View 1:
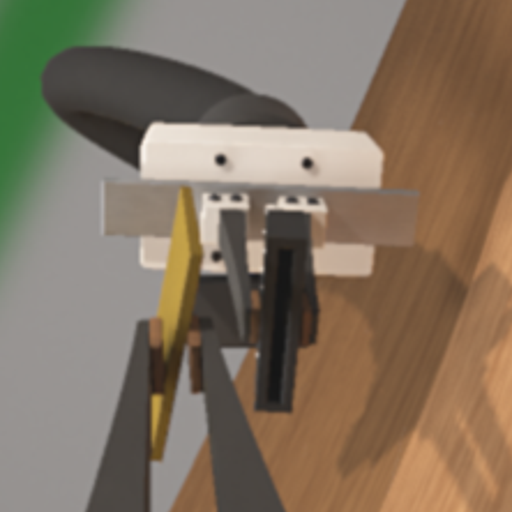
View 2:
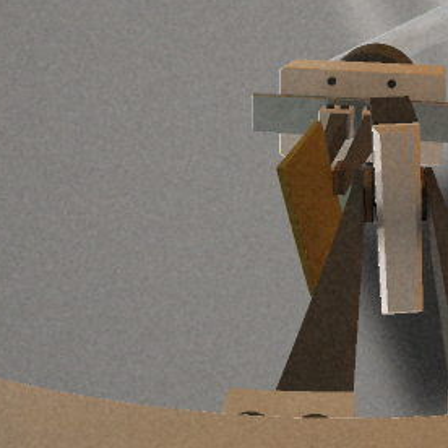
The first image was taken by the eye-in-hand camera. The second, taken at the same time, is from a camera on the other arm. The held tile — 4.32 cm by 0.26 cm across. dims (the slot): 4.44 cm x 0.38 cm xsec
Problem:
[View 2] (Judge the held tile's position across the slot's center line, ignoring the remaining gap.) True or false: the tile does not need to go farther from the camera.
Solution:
True
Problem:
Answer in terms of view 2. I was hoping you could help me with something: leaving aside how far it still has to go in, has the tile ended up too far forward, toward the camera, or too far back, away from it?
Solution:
back
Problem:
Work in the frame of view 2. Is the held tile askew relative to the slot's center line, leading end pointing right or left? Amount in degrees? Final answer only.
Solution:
left, 7°
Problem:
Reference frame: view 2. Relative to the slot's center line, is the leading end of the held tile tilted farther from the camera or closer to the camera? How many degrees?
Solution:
closer, 2°
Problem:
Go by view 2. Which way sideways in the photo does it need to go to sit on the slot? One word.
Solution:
right
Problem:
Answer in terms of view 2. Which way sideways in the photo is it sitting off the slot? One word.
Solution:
left
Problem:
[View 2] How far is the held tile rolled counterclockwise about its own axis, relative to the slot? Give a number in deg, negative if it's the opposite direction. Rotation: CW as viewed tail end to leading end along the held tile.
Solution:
-9
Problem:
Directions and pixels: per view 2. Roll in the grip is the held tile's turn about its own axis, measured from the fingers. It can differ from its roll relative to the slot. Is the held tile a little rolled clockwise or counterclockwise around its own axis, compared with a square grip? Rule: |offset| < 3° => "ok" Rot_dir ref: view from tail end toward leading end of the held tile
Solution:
clockwise
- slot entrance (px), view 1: (280, 329)
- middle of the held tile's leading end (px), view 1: (170, 267)
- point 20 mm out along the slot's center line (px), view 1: (281, 364)
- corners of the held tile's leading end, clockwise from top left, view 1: (181, 184), (191, 186), (161, 345), (151, 343)
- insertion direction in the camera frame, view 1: [0.11, -0.32, 0.94]
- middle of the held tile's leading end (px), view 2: (297, 235)
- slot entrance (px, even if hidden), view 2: (392, 183)
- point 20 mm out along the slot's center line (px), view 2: (388, 159)
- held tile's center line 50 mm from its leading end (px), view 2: (325, 180)
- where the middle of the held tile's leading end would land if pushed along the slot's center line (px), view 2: (296, 238)
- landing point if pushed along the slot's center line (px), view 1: (171, 265)
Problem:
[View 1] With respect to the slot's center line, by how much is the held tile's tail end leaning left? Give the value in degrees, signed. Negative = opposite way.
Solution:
-7
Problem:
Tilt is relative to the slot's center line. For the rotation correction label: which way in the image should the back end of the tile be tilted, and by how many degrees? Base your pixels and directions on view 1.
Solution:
Left, 7°
